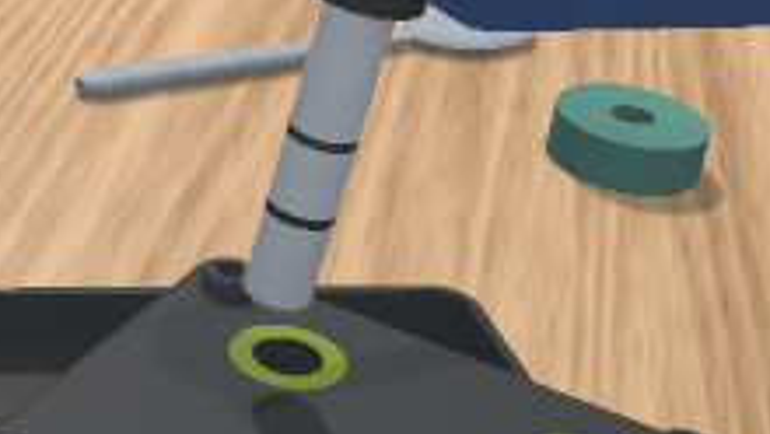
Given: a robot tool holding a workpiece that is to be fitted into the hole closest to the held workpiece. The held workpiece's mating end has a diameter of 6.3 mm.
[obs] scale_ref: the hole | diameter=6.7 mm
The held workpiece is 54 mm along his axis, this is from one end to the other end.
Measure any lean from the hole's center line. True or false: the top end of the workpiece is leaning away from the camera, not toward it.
True

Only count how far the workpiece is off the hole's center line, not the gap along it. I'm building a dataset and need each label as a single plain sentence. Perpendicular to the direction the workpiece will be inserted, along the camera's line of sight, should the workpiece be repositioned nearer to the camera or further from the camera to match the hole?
It should be repositioned further from the camera.

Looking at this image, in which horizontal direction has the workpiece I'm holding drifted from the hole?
To the left.

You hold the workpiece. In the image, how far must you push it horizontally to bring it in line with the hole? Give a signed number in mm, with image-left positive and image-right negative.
-2.1 mm

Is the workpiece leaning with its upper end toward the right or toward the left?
Its upper end is leaning toward the right.

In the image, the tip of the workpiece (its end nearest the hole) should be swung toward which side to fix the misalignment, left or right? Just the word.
right

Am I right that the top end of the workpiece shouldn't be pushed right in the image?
Yes
